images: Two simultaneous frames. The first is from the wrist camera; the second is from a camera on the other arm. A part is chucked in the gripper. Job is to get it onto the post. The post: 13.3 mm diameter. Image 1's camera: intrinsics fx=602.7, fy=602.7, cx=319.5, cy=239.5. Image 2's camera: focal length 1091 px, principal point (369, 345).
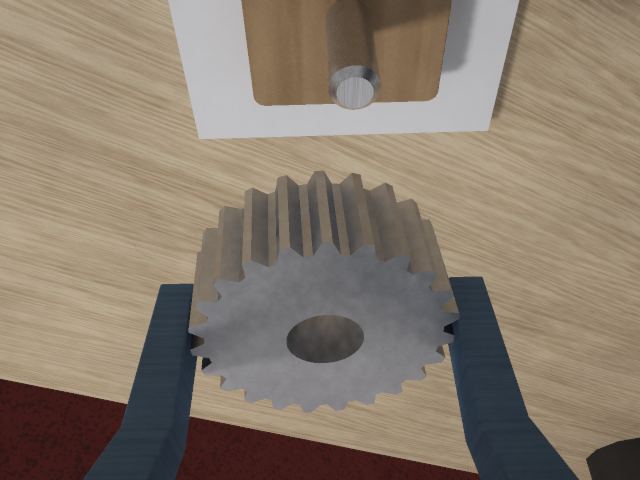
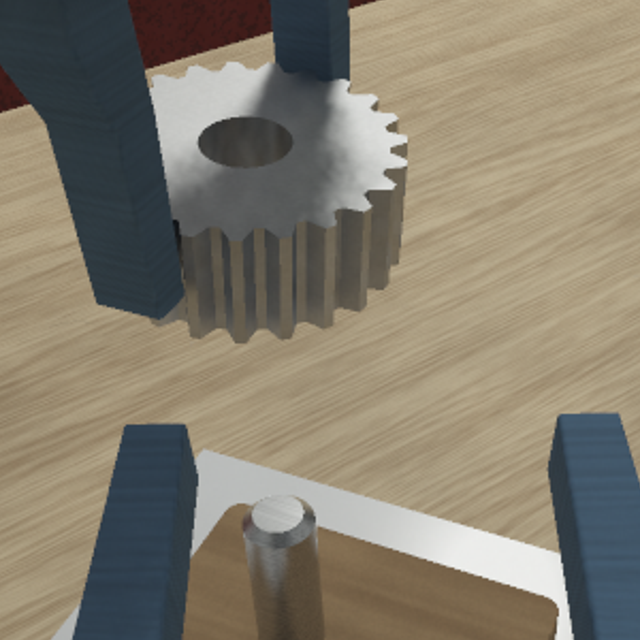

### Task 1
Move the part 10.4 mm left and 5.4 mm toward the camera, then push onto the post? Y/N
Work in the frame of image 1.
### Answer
No. That move goes the wrong way. Swing the part's back end 3° left and 6° away from the camera, pivoting on its leading end. Shift the part 10.4 mm right and 5.4 mm toward the camera. Then slide it straight on.
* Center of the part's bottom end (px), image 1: (318, 267)
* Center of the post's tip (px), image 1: (355, 93)
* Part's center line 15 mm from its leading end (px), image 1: (323, 325)
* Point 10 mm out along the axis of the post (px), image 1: (357, 118)
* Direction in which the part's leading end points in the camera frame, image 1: [-0.07, -0.68, 0.73]
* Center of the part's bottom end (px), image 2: (249, 240)
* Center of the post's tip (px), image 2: (277, 513)
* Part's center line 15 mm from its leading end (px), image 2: (246, 160)
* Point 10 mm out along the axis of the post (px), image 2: (273, 473)
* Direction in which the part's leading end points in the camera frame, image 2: [-0.05, 0.73, 0.68]
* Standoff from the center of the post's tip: 50.4 mm
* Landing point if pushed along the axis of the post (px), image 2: (275, 468)
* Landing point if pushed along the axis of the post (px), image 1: (315, 113)
